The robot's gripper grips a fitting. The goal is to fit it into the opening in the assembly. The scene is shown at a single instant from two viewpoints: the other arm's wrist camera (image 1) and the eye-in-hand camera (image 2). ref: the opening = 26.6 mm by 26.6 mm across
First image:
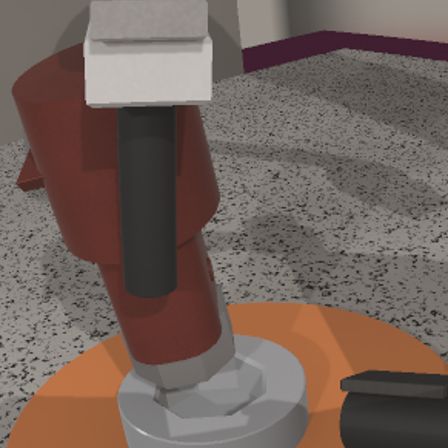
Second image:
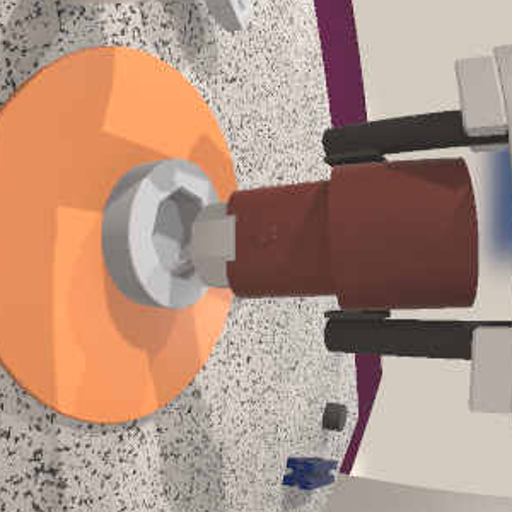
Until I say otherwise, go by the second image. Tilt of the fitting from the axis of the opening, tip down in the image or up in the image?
down
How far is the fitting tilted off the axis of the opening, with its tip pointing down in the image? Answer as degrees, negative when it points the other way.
+5
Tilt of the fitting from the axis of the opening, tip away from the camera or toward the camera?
toward
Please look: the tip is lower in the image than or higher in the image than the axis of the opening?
lower
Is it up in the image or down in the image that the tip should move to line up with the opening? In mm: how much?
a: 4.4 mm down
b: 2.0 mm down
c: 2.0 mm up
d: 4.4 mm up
d
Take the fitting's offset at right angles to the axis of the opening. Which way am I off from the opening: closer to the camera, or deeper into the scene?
Deeper into the scene.
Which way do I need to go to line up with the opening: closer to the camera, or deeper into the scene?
Closer to the camera.
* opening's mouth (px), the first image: (210, 383)
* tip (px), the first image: (186, 354)
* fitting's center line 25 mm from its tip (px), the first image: (160, 273)
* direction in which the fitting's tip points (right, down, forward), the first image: [0.18, 0.82, 0.54]
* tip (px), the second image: (210, 247)
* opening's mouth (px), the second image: (183, 233)
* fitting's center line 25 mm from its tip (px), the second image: (284, 241)
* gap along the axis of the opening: 7.4 mm
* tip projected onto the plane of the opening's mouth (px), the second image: (191, 247)
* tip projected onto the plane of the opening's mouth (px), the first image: (190, 377)
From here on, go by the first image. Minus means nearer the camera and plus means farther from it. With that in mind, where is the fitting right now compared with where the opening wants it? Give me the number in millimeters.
+3.9 mm
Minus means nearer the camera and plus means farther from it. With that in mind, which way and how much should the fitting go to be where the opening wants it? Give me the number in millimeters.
-3.9 mm
